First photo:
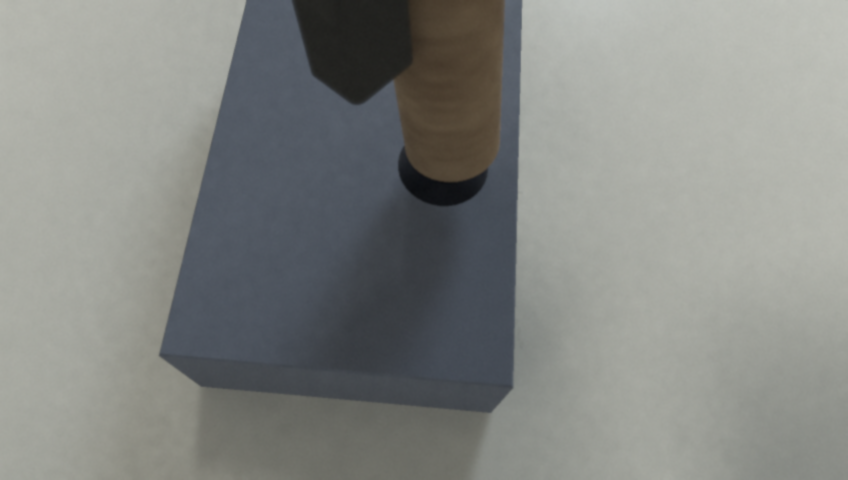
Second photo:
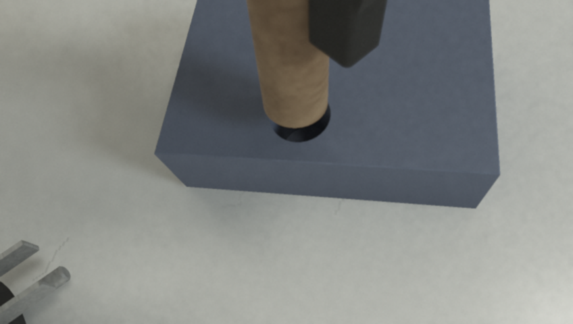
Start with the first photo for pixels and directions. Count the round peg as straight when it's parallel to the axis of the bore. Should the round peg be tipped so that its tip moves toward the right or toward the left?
Its tip should move toward the left.

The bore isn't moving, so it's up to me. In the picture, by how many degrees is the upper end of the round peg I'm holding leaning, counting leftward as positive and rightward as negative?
8°

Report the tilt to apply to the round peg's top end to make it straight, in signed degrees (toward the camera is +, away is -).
+4°

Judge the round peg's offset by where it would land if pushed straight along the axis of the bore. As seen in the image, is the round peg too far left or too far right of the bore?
Too far right

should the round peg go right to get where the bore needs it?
no
